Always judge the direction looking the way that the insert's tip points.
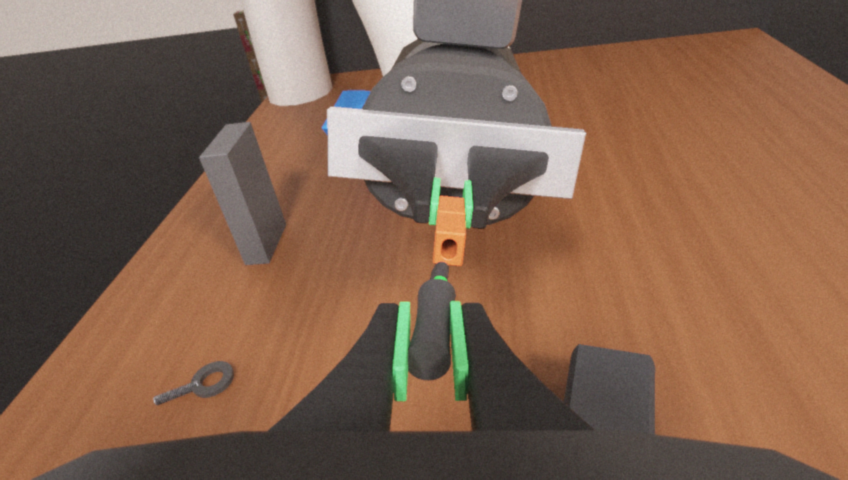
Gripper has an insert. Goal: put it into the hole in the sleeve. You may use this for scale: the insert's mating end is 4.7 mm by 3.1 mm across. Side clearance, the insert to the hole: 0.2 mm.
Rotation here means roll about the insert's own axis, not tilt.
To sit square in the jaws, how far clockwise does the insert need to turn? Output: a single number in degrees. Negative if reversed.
-27
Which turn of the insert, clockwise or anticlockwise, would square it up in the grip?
anticlockwise
